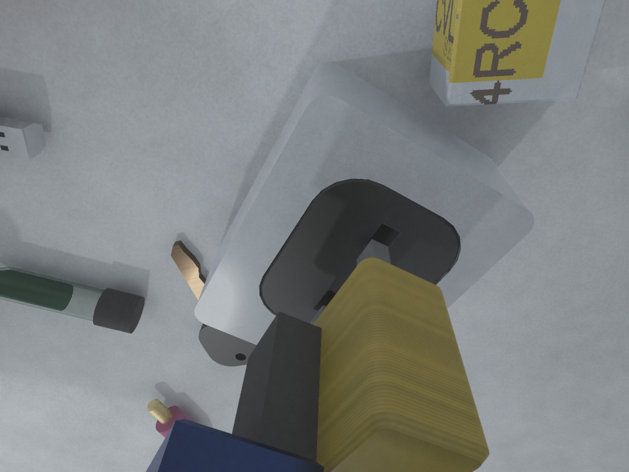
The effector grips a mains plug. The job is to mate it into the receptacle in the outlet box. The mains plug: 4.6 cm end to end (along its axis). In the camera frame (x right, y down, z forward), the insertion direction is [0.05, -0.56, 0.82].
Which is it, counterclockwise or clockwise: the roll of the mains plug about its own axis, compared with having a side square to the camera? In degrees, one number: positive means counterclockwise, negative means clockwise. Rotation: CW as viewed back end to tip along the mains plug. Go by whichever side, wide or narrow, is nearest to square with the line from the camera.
-30
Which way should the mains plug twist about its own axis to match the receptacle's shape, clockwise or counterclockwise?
clockwise
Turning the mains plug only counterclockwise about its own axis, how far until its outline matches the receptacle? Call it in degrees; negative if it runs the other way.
-2
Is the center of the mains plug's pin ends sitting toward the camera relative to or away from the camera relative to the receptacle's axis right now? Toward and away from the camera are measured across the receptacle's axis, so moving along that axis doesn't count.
away
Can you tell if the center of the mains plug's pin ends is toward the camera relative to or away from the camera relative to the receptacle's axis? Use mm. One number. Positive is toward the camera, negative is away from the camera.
-2.1
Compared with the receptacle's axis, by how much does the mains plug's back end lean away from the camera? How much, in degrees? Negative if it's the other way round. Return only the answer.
0
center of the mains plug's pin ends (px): (346, 285)
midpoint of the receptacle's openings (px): (354, 273)
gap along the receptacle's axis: 1.6 mm
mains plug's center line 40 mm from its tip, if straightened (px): (352, 464)
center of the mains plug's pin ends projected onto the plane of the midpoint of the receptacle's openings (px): (346, 280)
